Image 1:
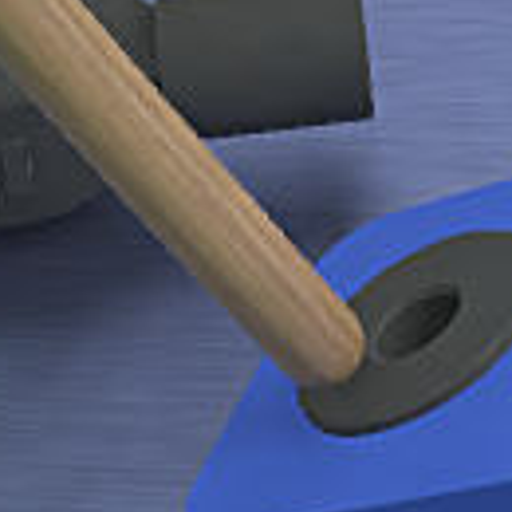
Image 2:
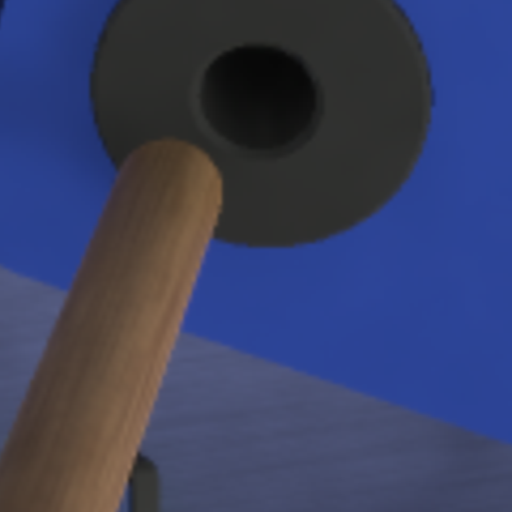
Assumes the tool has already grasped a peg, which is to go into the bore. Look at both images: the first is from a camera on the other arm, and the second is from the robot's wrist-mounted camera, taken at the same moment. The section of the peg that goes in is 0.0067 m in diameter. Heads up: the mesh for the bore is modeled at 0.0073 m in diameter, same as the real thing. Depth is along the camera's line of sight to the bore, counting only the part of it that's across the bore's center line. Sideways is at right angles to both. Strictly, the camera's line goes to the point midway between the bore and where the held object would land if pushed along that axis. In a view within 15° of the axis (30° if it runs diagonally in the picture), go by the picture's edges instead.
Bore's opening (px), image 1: (413,321)
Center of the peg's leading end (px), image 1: (345,371)
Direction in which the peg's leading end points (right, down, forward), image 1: [0.52, 0.69, 0.51]
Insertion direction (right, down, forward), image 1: [0.48, 0.75, 0.46]
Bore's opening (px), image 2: (256,100)
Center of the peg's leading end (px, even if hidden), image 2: (177,166)
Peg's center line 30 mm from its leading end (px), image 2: (77,431)
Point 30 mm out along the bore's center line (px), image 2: (199,326)
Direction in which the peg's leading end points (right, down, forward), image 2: [0.35, -0.43, 0.83]
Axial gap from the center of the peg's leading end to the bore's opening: 1.1 mm
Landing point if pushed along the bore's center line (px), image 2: (180,159)
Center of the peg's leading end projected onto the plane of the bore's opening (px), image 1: (353,382)
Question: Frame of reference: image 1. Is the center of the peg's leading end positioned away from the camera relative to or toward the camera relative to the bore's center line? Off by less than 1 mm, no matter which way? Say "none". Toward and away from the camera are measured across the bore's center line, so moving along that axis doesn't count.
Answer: Toward
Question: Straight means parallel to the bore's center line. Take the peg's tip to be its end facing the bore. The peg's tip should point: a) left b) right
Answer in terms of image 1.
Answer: a
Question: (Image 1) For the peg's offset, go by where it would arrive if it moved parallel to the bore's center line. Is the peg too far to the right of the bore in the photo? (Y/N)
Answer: N
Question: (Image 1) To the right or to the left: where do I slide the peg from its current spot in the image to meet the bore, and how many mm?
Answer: To the right, 6.3 mm
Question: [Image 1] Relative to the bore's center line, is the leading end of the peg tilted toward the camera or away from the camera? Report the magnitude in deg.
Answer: Away, 2°
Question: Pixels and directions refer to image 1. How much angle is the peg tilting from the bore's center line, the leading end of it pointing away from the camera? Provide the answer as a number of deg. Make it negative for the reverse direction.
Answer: 2
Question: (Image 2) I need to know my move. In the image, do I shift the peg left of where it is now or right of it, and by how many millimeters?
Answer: Right of it, 3.6 mm
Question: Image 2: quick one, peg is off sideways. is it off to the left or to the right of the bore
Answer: to the left
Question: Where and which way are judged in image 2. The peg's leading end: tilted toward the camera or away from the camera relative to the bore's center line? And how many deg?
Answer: Toward, 5°
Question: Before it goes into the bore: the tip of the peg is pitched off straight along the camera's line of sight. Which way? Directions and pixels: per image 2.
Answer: Toward the lens
